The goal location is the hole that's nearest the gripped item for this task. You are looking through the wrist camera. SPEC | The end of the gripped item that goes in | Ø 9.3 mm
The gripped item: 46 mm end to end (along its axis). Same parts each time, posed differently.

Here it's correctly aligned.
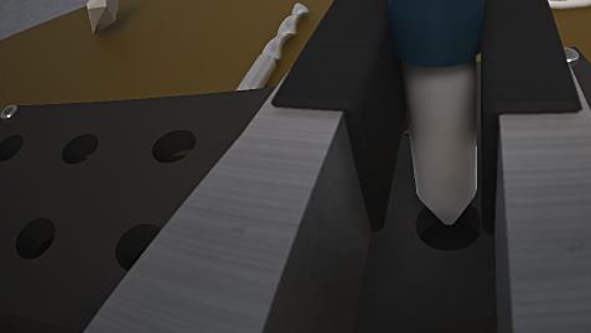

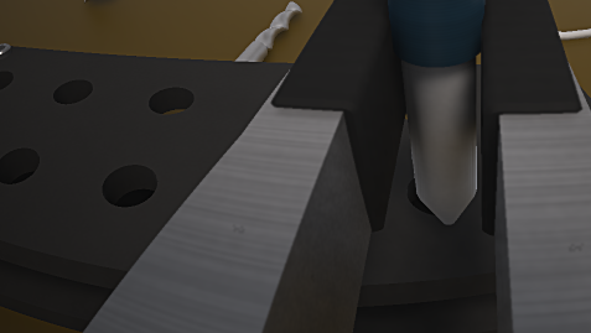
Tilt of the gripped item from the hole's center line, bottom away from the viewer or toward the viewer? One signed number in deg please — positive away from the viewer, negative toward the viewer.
+6
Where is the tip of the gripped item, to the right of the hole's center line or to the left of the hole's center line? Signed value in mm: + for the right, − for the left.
+2
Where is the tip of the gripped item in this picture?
(448, 219)
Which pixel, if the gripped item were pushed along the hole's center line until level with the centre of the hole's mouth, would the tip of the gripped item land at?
(448, 220)

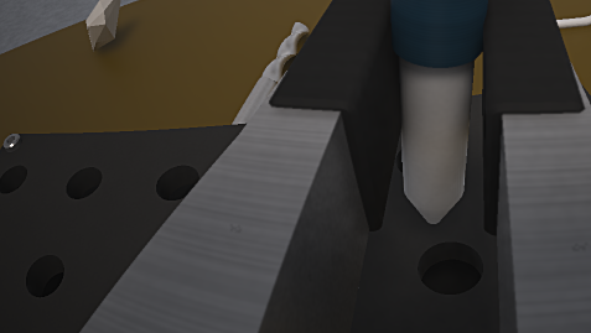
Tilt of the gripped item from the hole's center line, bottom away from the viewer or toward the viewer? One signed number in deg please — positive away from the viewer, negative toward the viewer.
+1
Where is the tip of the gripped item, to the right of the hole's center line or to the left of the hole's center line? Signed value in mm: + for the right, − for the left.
-2
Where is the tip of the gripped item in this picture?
(433, 218)
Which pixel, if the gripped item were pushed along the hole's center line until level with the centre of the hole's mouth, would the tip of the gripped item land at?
(436, 246)

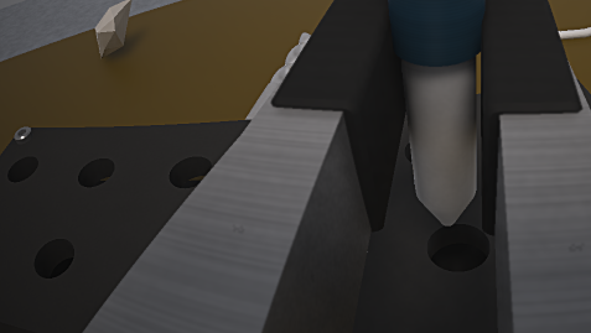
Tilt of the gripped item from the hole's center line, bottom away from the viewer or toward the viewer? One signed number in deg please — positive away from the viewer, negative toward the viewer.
+3
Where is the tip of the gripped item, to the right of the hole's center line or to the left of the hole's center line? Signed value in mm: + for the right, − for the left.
-2
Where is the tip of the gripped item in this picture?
(447, 220)
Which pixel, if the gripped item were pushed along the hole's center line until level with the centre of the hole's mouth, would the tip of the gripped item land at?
(449, 250)

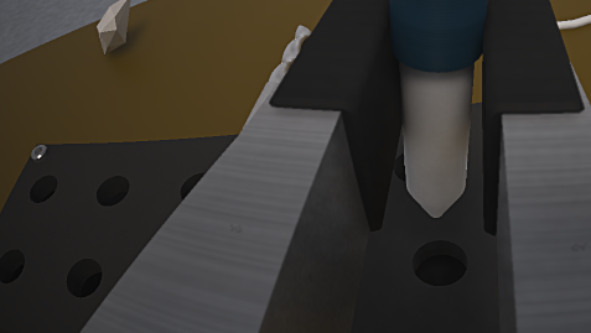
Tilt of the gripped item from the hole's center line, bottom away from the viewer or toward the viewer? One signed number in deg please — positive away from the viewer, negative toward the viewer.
+1
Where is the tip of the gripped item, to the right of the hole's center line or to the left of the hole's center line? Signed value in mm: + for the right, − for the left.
0
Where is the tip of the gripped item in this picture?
(435, 212)
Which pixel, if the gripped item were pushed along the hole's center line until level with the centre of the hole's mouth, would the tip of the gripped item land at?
(442, 268)

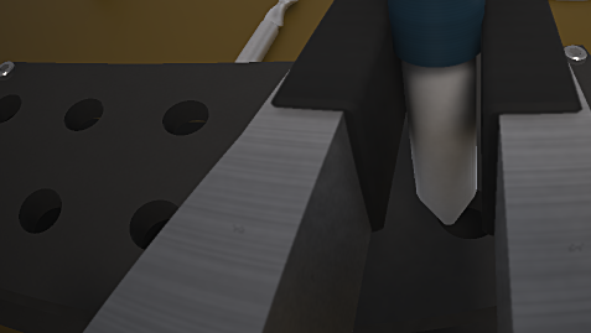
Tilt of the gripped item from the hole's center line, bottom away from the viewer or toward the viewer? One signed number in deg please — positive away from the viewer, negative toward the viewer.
-3
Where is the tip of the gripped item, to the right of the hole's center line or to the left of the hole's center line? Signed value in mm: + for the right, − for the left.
-3
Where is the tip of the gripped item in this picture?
(448, 219)
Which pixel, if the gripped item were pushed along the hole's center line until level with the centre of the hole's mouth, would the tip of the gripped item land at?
(447, 229)

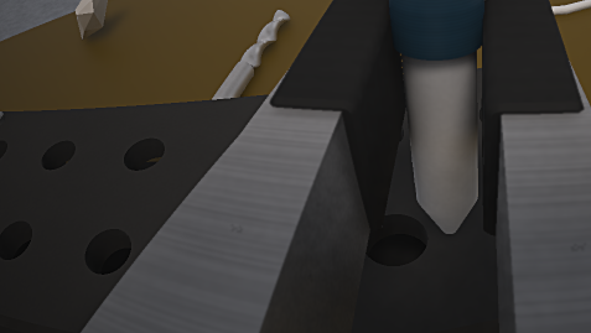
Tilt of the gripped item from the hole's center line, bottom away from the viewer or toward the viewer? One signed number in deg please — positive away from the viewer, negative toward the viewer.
-4
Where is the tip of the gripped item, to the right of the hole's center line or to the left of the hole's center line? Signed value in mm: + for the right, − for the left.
+9
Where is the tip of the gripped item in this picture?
(449, 228)
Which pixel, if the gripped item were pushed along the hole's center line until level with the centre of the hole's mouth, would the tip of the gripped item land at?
(450, 242)

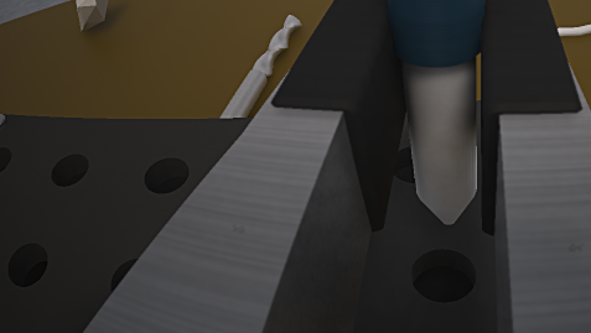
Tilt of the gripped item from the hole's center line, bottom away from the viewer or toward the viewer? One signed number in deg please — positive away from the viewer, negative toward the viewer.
0
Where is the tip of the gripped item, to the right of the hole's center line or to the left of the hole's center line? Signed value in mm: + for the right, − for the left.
+1
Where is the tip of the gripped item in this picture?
(448, 219)
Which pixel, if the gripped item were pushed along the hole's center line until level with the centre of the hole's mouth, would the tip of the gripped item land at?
(447, 249)
